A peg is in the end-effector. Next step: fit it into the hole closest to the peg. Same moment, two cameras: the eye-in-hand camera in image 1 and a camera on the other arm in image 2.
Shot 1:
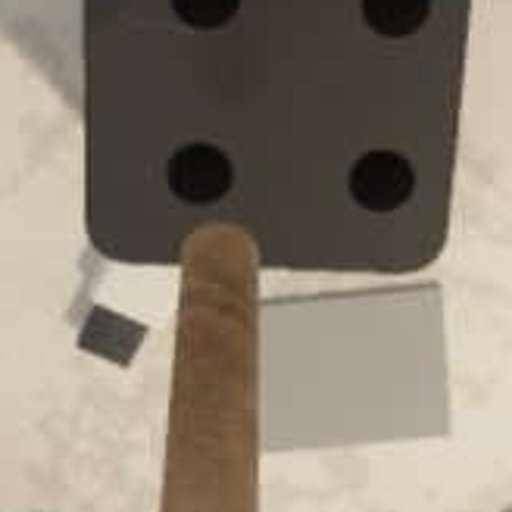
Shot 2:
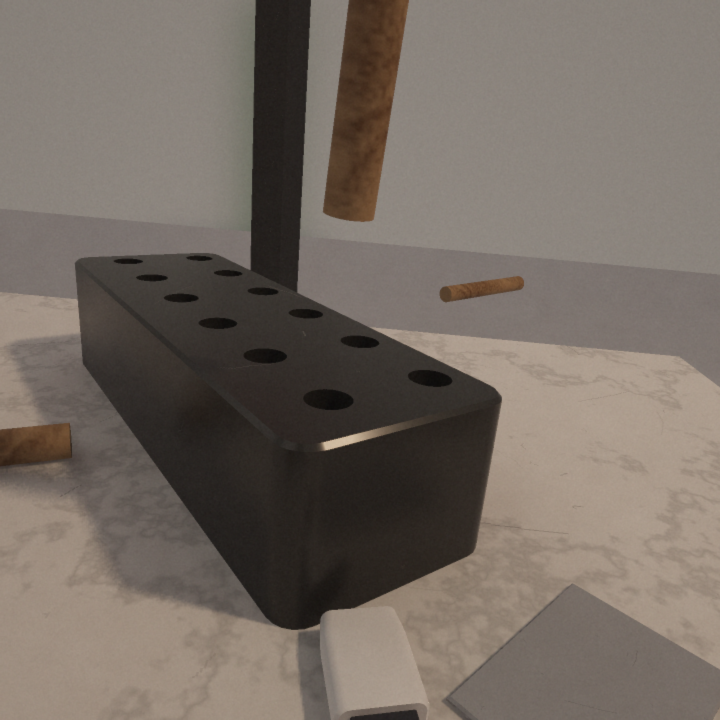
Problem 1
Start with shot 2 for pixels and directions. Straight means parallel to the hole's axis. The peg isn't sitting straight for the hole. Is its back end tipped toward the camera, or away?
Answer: Toward

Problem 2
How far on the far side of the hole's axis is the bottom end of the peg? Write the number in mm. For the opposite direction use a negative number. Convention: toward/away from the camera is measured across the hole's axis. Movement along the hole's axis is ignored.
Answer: +5

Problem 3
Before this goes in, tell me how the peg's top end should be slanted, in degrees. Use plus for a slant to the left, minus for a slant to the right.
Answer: +4°

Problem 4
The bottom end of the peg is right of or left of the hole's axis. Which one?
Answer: right
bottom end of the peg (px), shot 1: (220,255)
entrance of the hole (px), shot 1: (199,174)
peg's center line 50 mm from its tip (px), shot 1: (210,487)
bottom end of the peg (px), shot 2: (348,214)
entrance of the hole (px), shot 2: (328,399)
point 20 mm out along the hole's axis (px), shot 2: (334,313)
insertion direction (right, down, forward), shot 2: [-0.08, 0.94, 0.34]
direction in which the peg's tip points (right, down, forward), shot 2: [-0.15, 0.89, 0.43]
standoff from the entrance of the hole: 40 mm
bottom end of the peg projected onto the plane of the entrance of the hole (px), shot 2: (335,390)
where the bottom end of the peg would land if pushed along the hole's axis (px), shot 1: (225,156)
